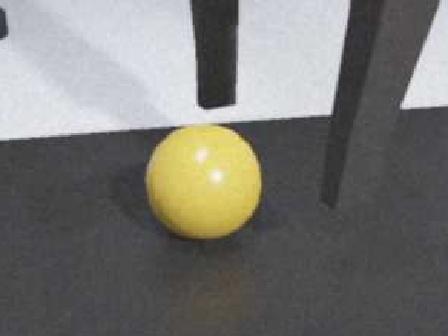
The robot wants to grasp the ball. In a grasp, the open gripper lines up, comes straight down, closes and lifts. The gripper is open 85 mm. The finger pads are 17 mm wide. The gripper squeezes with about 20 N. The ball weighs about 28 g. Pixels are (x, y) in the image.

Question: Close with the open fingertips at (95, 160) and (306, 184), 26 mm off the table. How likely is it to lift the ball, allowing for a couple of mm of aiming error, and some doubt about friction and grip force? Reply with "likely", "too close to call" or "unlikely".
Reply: likely
